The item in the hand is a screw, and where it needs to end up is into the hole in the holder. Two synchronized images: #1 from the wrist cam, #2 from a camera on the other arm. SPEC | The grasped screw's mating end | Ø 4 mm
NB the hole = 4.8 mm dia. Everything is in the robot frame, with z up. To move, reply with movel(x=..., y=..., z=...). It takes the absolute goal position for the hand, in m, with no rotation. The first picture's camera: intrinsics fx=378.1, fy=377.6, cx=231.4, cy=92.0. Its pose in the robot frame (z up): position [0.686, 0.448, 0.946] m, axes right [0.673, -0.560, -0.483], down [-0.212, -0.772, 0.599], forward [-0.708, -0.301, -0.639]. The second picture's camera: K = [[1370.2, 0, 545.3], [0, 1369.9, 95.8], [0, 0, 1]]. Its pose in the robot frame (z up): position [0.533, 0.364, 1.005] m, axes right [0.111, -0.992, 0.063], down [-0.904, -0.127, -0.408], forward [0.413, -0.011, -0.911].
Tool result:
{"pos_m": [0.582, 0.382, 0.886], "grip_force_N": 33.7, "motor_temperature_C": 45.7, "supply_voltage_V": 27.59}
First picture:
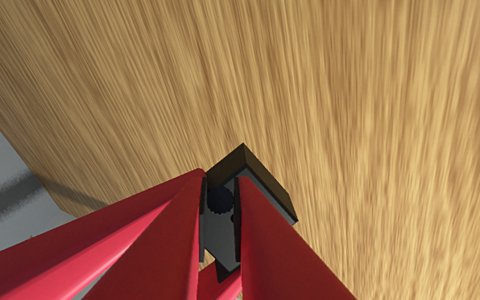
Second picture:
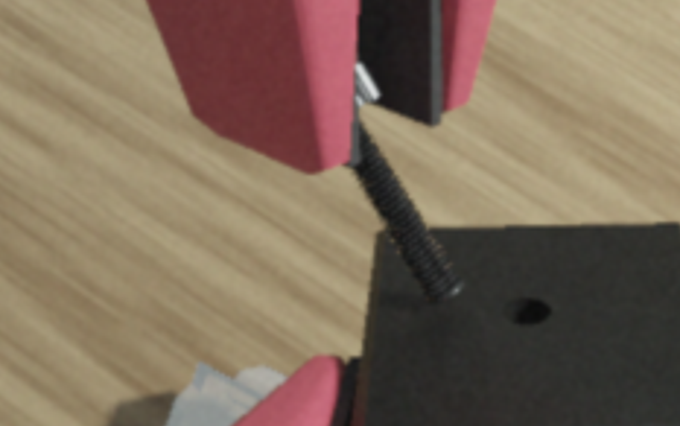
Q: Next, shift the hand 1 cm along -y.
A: movel(x=0.582, y=0.372, z=0.886)
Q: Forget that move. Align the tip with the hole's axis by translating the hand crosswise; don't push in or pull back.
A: movel(x=0.582, y=0.374, z=0.887)
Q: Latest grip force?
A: 33.7 N
